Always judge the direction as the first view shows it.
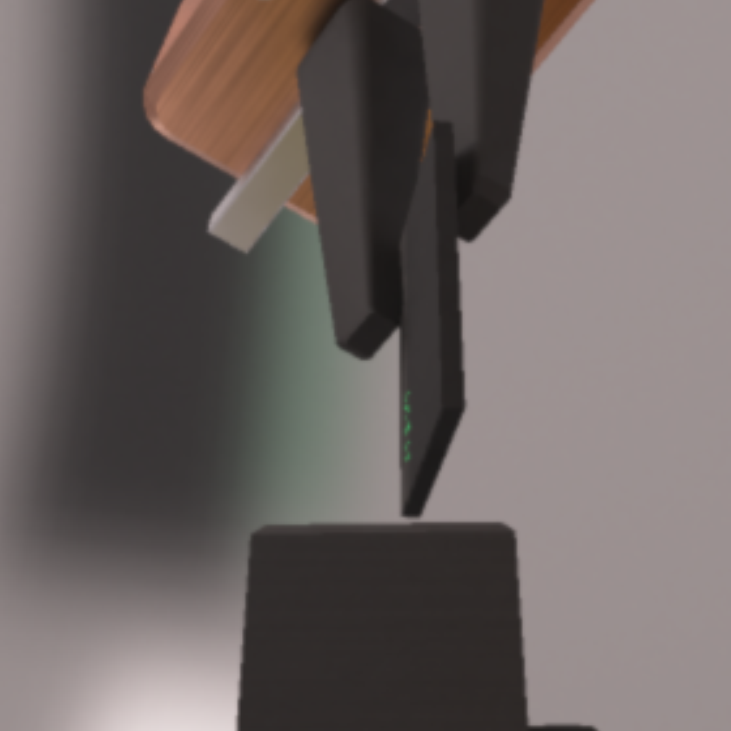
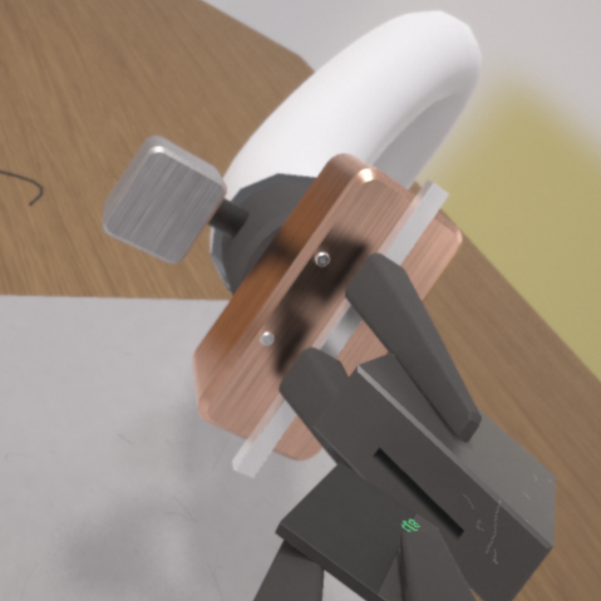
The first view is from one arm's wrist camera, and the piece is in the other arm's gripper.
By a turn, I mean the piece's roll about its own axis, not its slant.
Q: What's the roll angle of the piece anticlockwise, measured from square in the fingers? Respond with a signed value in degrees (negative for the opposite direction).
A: 27
